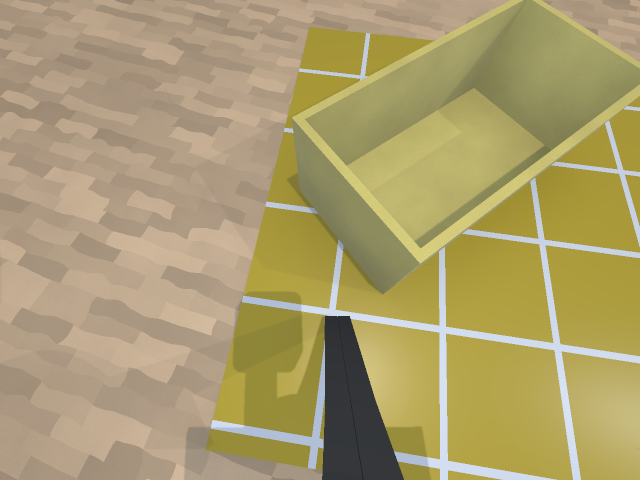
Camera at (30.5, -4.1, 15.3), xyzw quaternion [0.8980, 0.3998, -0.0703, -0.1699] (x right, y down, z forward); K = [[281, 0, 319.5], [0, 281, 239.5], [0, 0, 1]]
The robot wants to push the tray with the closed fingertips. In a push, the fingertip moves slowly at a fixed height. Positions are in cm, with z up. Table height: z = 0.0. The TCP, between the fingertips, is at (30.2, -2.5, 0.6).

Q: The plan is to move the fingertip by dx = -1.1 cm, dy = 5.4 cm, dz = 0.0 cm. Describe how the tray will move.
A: It slides along with almost no turn.

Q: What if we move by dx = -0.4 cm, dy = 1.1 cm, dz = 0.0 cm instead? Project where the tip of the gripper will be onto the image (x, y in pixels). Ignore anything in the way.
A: (347, 299)

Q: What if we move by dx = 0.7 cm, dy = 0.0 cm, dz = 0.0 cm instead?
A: (346, 331)
